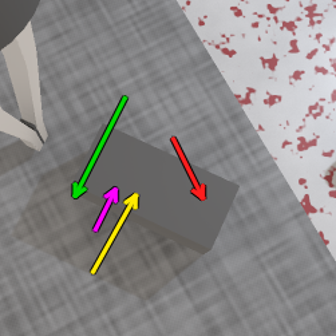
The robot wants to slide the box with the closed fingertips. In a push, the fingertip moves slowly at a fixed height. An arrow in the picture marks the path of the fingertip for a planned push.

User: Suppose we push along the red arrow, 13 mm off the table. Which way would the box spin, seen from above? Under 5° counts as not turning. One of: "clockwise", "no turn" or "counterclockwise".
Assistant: clockwise
